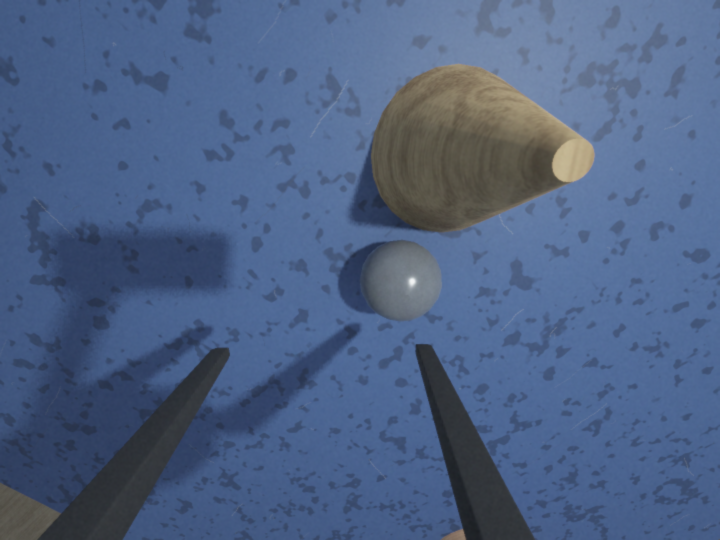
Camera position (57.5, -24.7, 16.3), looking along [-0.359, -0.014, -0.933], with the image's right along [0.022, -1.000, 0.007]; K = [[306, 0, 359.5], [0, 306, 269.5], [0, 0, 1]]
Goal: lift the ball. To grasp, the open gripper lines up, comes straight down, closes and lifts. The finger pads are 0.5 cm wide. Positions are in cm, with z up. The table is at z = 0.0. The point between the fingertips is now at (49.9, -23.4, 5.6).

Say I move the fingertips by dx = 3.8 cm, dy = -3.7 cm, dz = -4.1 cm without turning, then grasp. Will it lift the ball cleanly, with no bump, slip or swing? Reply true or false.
false
